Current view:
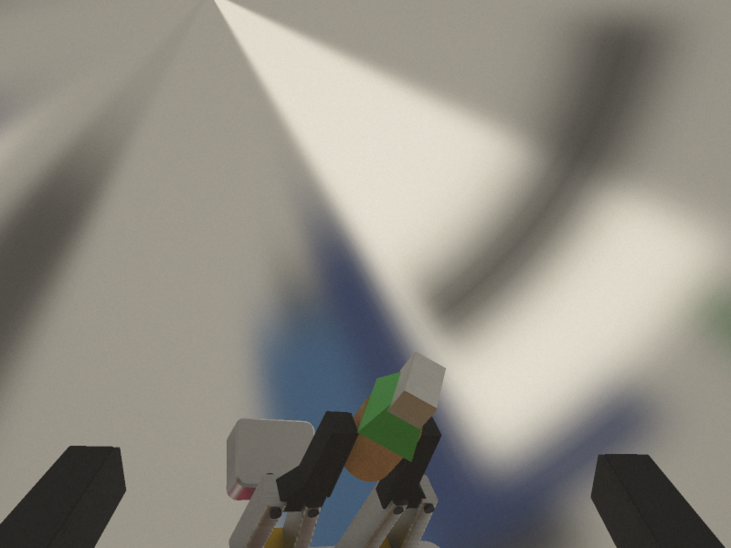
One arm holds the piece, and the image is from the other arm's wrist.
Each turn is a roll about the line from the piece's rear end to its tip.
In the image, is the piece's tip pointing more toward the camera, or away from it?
Toward
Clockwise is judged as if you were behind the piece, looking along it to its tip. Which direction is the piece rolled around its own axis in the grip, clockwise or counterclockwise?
Counterclockwise
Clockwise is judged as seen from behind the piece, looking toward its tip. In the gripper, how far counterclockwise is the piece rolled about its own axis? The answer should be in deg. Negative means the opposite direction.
29.3
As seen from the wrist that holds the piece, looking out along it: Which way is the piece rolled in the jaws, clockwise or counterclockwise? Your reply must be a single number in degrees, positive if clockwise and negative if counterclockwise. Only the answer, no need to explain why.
-29.3
